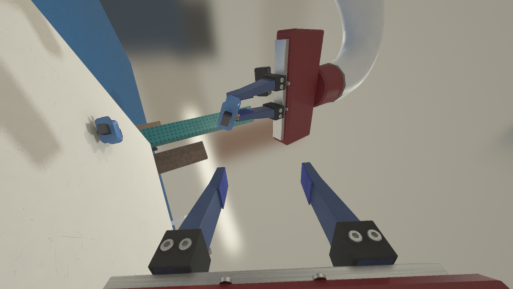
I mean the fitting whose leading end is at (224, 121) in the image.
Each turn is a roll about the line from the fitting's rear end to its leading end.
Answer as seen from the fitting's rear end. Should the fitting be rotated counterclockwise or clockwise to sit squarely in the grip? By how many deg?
Clockwise, 21°

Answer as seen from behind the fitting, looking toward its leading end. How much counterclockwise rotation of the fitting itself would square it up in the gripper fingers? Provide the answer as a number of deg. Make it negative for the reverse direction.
-21
